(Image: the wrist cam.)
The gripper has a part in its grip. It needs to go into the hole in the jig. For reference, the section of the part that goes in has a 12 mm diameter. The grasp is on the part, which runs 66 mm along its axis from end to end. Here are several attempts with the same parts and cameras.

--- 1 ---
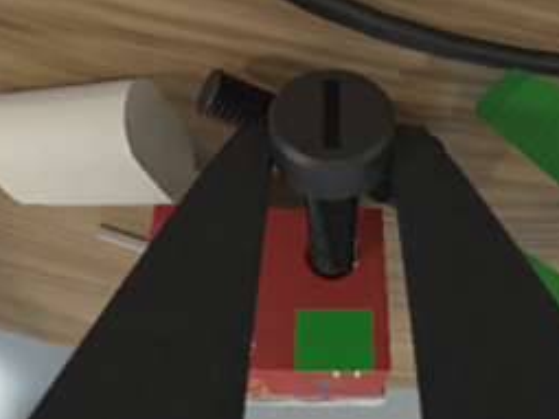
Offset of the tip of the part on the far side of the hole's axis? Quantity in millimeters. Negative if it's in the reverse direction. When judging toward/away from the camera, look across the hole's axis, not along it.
0
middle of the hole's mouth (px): [332, 255]

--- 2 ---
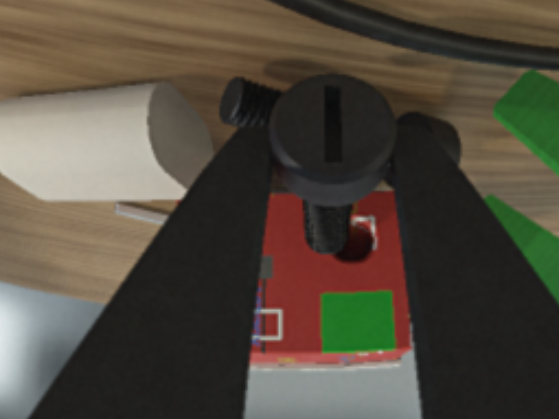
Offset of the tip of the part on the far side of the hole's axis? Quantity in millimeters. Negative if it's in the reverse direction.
-1
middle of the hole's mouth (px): [352, 239]

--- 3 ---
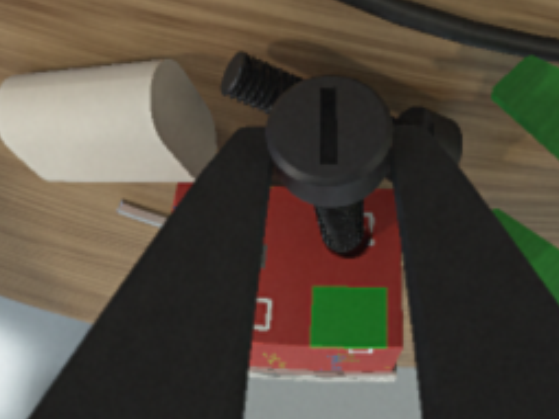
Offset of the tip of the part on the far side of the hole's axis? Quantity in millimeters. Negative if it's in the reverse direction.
0
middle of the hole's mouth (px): [349, 234]

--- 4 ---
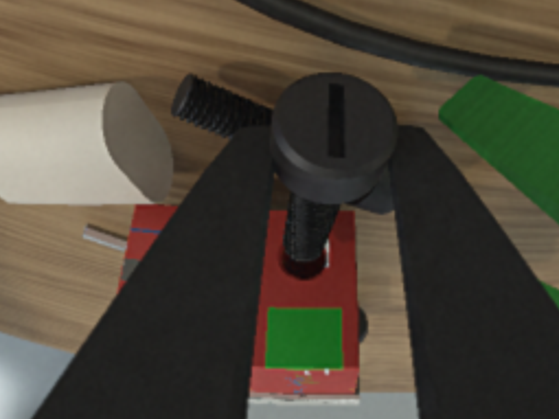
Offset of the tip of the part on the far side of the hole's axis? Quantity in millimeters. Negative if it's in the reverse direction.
+2
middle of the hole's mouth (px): [304, 256]

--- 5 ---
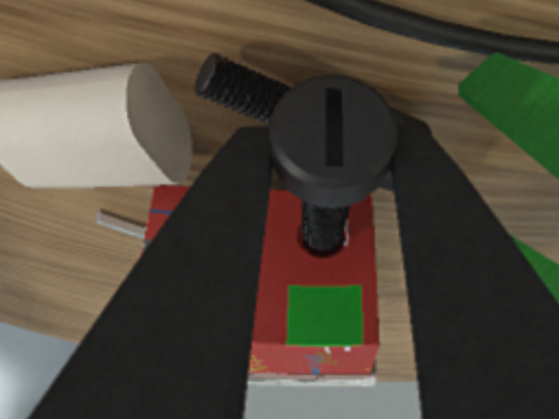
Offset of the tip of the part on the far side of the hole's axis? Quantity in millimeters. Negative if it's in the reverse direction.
0
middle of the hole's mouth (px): [323, 234]

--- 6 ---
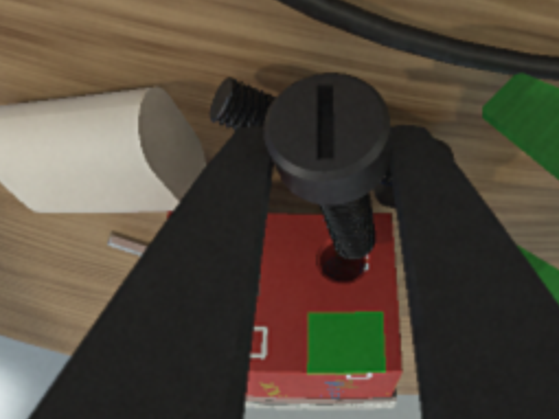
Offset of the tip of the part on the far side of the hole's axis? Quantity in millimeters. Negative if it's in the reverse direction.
+4
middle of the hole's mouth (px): [343, 259]

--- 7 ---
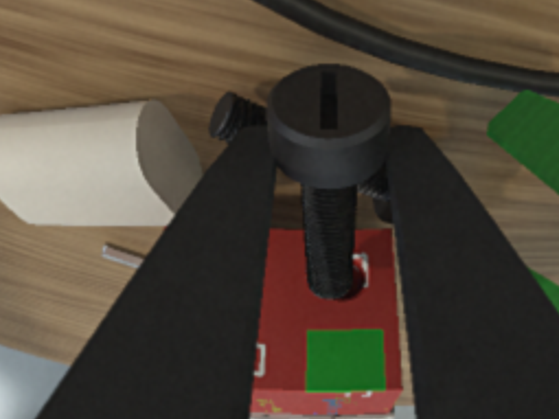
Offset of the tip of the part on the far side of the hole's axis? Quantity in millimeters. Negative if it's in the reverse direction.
-4
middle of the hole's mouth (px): [342, 276]

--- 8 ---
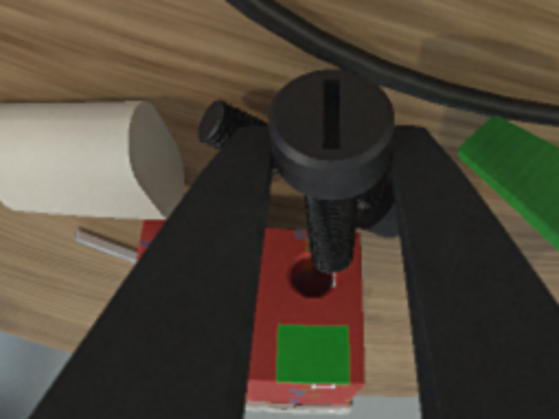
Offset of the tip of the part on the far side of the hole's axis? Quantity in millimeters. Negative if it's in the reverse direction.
+2
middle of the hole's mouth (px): [312, 274]
